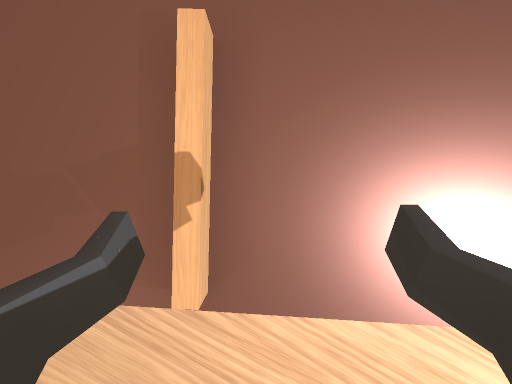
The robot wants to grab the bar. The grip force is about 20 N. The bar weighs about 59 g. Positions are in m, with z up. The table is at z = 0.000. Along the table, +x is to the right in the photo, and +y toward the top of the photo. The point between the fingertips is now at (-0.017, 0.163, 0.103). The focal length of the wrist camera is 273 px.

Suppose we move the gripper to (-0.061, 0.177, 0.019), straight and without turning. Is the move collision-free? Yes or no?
Yes

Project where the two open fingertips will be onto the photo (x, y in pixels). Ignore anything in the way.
(129, 193) and (265, 190)

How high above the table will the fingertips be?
0.019 m

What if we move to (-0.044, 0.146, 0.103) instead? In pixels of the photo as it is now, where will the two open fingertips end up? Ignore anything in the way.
(64, 281) and (315, 277)

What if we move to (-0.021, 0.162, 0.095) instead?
(137, 233) and (371, 228)
